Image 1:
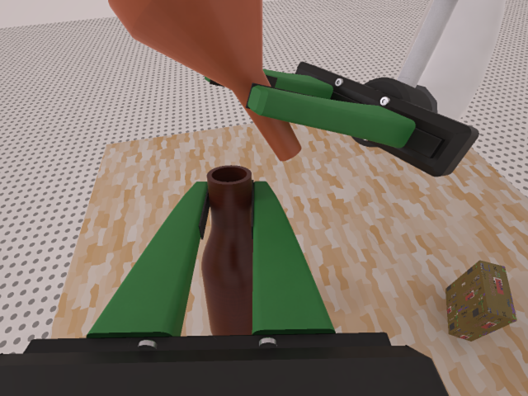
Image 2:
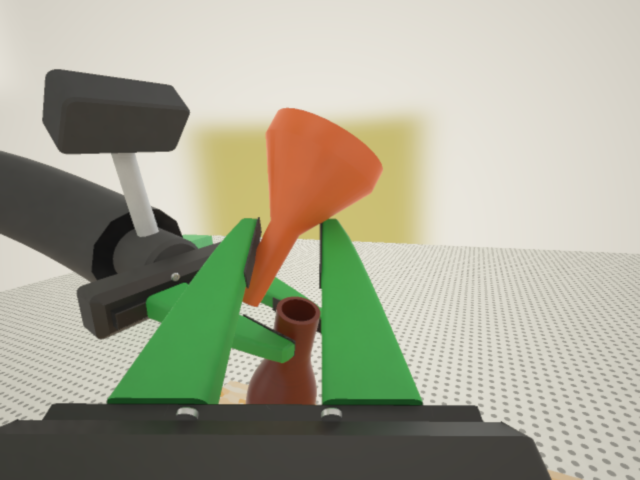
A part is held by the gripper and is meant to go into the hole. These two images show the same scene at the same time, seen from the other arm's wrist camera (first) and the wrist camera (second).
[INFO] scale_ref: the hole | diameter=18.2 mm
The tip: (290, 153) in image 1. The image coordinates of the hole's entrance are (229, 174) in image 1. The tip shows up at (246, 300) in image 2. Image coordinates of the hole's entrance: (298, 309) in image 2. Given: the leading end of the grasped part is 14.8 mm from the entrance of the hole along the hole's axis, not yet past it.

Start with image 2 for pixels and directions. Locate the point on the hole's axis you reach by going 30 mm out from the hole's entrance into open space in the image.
(308, 260)
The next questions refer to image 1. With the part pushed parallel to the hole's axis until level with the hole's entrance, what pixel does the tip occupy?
(288, 182)
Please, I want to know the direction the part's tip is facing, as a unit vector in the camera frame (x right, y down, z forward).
[0.52, 0.74, 0.43]
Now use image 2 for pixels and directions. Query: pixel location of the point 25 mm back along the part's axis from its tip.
(272, 250)
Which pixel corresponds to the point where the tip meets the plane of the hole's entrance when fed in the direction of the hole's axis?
(243, 326)
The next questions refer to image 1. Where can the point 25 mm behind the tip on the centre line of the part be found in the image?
(262, 105)
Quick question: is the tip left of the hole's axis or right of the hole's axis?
right
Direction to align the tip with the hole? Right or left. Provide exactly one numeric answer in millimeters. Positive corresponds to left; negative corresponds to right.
29.7
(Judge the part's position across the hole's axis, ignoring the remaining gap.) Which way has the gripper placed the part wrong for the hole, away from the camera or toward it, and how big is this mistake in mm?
Toward the camera, 9.3 mm.
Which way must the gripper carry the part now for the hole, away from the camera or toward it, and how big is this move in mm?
Away from the camera, 9.3 mm.
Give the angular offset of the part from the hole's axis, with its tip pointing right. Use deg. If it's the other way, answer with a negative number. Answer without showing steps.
32
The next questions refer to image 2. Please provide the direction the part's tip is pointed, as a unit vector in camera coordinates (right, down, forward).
[-0.47, 0.88, -0.05]
